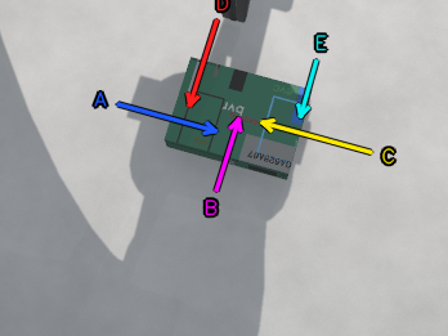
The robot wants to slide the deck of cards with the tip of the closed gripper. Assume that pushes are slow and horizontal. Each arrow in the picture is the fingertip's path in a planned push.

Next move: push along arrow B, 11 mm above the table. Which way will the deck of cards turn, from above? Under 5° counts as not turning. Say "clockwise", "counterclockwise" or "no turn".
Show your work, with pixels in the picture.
The push goes from [216, 190] to [238, 119].
In the picture, it goes mostly up.
The center of mass is at [238, 118].
The push's line passes through the center of mass.
Pushing up, through the center of mass, slides it with almost no turn.
Answer: no turn
